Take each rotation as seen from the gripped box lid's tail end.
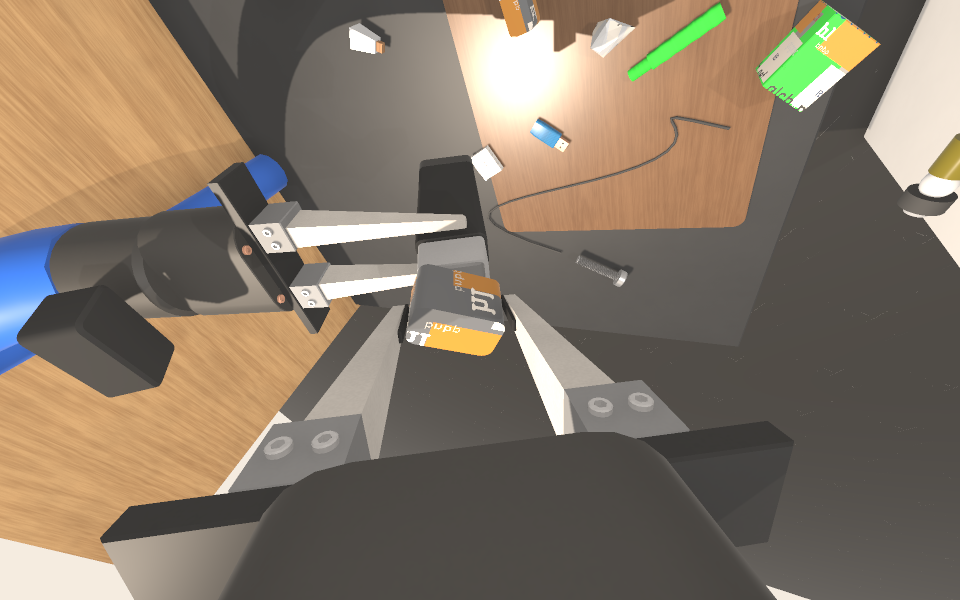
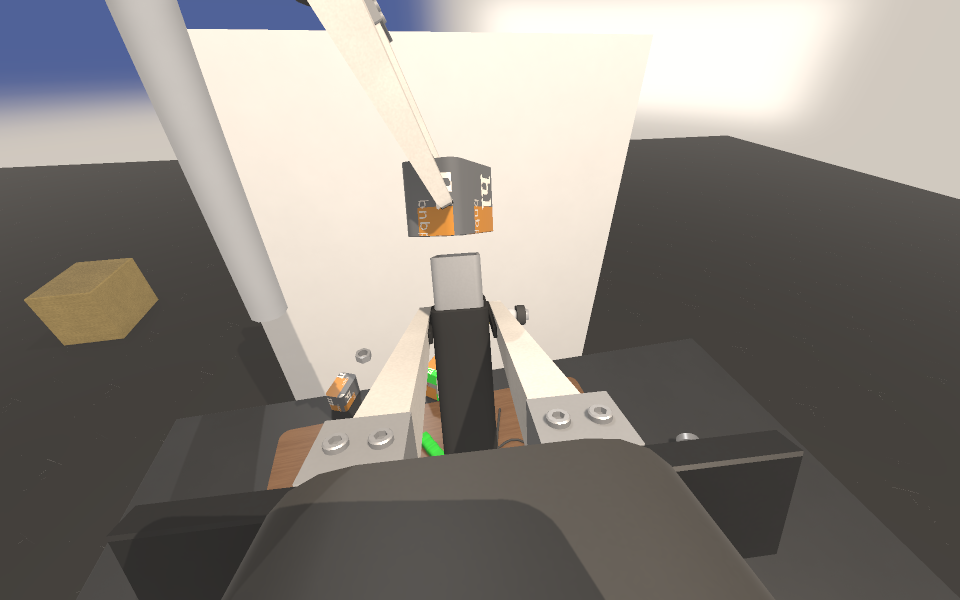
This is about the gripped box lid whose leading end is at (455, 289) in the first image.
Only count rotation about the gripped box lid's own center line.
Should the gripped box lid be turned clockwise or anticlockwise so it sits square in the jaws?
anticlockwise
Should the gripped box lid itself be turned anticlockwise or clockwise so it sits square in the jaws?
anticlockwise
